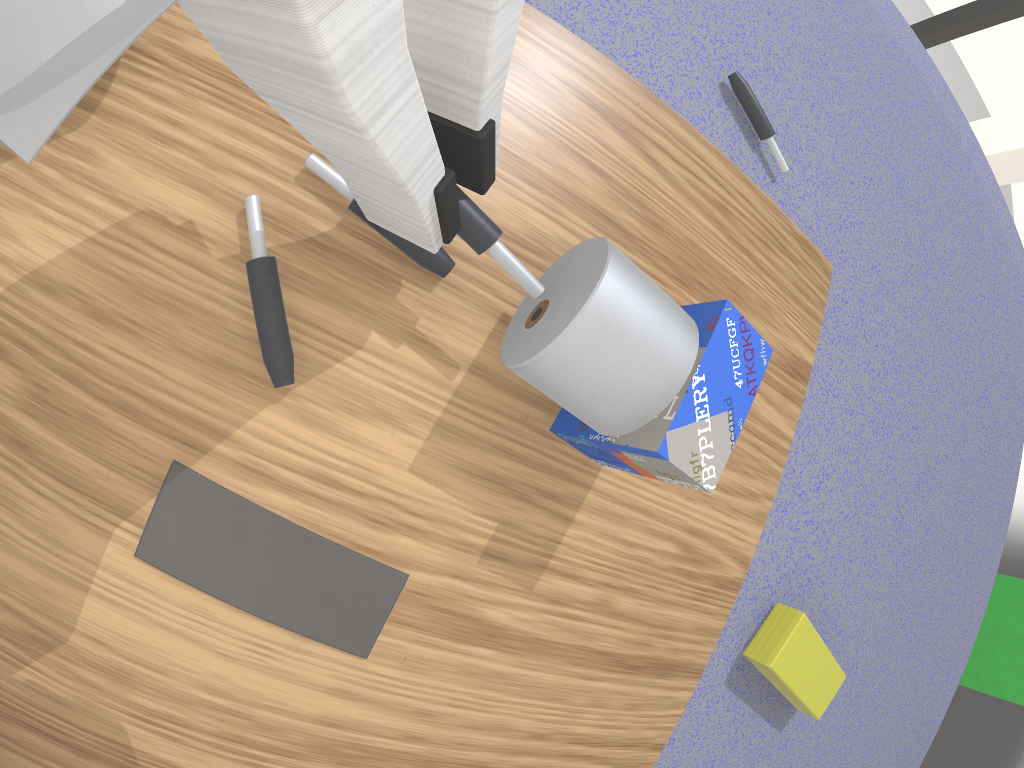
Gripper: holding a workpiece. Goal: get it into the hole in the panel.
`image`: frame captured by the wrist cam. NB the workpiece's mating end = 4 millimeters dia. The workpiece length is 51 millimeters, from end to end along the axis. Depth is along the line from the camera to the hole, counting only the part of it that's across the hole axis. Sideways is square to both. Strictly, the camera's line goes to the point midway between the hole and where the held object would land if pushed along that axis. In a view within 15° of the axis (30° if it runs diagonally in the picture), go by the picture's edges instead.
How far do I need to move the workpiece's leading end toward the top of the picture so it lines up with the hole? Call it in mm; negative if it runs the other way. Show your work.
Tip at [540, 294], hole at [536, 314]
Gap along the axis ≈ 1.9 mm
Pushed straight in, it lands at [546, 299]
Its miss has a component of 17.7 px toward the top of the picture
Scale that way ≈ 4.02 px/mm
Offset = 17.7 / 4.02 = 4.4 mm
Final answer: -4.4
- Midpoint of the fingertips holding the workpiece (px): [432, 192]
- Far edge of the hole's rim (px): [534, 312]
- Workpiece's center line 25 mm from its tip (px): [469, 222]
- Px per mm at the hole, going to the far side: 1.3
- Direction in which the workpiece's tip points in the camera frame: [0.68, 0.64, 0.36]
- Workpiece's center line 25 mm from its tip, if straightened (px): [460, 233]
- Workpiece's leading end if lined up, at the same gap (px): [531, 309]
